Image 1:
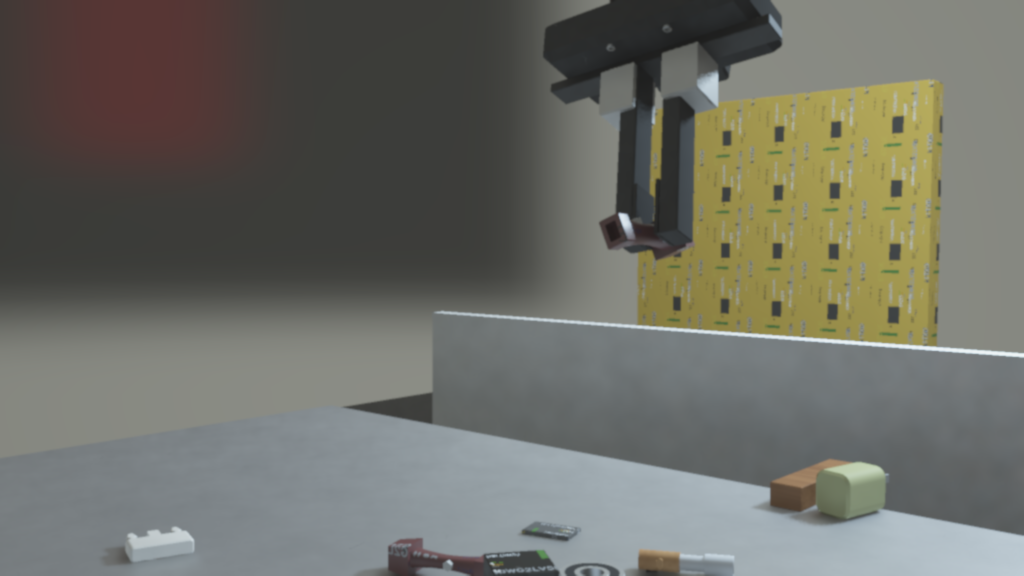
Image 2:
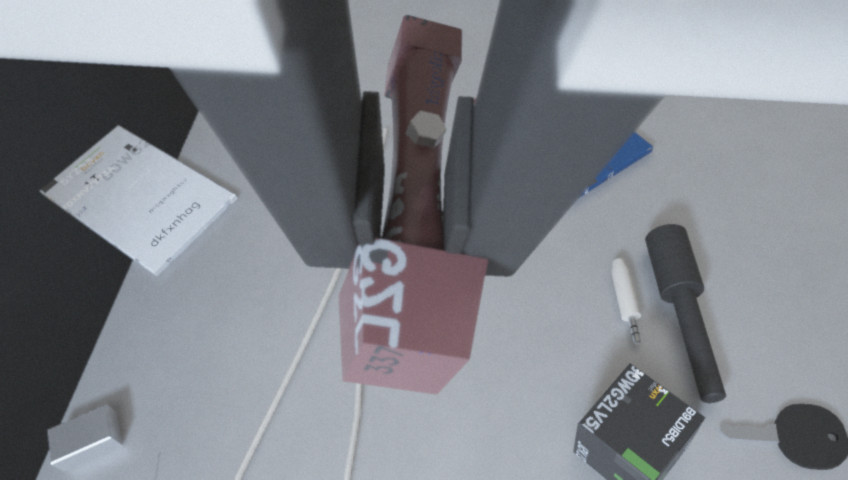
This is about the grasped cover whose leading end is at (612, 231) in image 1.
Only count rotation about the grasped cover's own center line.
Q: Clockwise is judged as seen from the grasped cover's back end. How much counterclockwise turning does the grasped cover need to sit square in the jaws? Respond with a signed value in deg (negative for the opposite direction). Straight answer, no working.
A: 14
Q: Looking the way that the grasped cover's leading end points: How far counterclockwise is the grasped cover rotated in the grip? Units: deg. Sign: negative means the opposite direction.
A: -14
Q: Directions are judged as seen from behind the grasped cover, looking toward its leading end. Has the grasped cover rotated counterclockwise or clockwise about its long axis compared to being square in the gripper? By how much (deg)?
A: Clockwise, 14 degrees
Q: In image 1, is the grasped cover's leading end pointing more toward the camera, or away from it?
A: Toward
